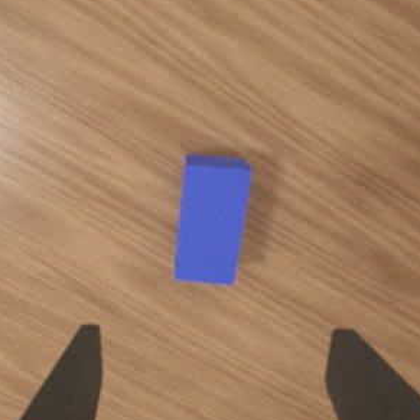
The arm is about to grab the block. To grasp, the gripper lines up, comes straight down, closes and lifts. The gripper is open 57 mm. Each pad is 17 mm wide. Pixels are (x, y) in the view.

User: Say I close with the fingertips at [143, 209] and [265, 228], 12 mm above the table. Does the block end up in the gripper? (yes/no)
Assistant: yes
